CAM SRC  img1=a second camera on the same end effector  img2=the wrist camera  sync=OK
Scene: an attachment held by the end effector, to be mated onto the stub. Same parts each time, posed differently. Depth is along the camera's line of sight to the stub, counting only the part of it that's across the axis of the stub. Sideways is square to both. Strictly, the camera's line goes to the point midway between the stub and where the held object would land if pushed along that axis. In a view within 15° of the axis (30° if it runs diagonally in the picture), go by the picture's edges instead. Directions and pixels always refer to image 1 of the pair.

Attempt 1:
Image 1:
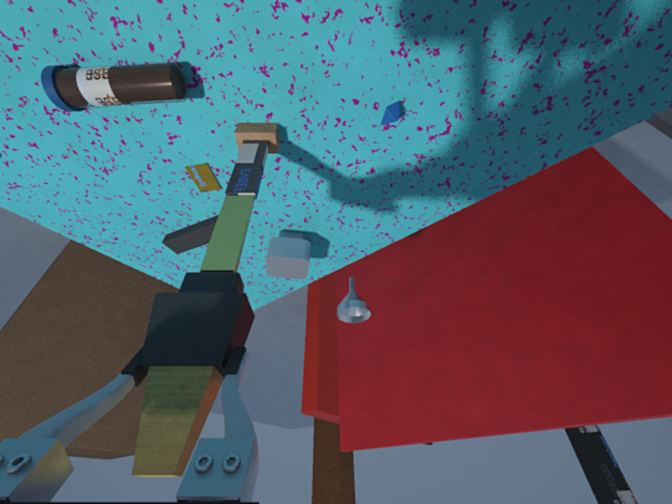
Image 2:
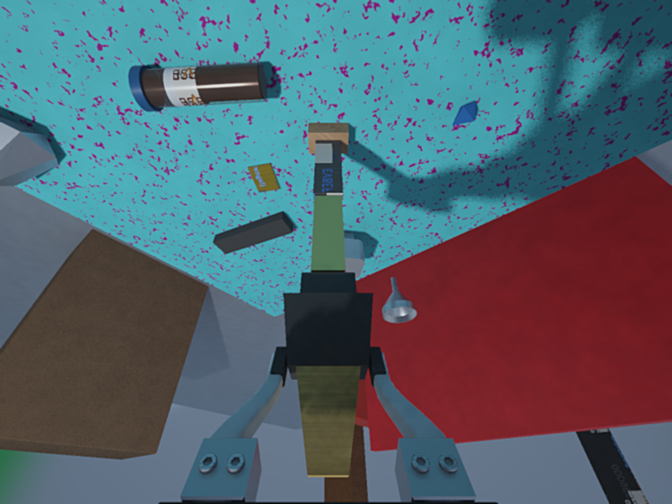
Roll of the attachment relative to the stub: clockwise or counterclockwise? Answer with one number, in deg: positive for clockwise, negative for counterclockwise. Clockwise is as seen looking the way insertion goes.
0
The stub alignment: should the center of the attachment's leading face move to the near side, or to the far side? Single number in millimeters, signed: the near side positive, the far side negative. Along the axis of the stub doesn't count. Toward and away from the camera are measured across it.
0
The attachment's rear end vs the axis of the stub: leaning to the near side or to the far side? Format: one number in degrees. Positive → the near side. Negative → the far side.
0
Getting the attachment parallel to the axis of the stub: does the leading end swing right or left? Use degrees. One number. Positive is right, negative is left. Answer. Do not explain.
0
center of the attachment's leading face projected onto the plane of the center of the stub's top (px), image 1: [217, 274]
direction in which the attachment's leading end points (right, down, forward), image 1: [0.00, -0.76, 0.65]

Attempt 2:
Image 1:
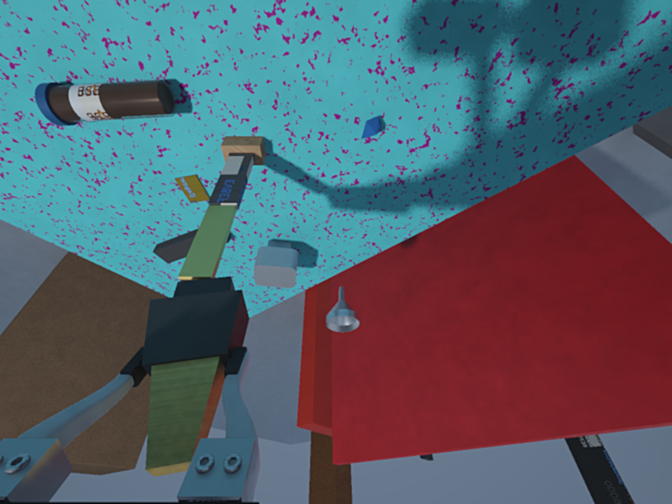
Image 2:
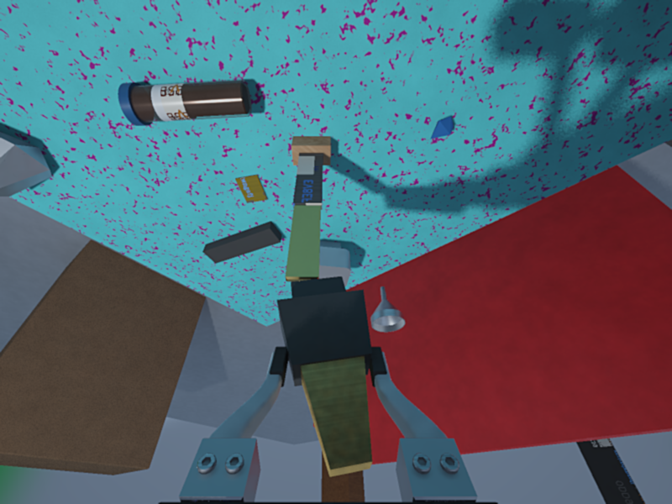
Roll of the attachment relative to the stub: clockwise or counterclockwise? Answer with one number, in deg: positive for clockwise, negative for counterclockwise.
1
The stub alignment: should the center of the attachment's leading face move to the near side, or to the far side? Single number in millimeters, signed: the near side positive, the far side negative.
-5
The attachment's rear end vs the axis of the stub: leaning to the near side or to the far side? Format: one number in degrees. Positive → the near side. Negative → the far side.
11
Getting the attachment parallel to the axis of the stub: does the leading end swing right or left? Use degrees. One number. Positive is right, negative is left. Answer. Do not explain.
5
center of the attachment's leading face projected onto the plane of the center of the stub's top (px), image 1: [210, 279]
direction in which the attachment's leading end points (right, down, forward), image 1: [-0.16, -0.64, 0.75]
